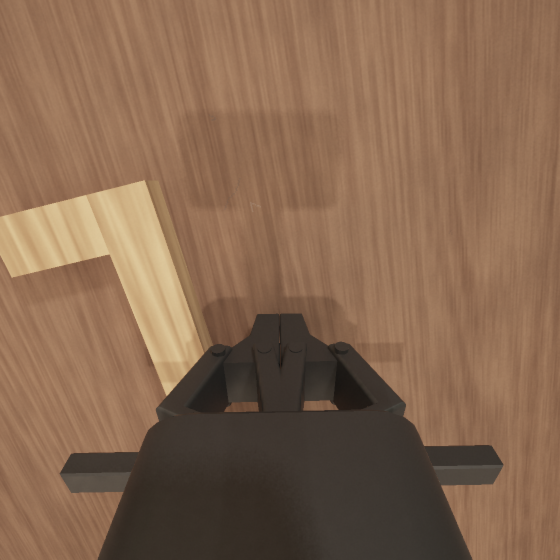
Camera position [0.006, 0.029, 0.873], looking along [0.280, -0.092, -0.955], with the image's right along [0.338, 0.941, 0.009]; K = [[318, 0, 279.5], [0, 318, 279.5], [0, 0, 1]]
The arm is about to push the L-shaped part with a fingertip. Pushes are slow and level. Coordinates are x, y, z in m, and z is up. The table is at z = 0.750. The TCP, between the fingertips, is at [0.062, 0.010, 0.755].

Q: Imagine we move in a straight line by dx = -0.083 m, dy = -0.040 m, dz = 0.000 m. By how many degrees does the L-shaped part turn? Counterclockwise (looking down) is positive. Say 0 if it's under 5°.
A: 17

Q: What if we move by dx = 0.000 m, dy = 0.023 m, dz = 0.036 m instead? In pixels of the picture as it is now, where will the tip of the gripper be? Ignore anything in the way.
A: [354, 362]
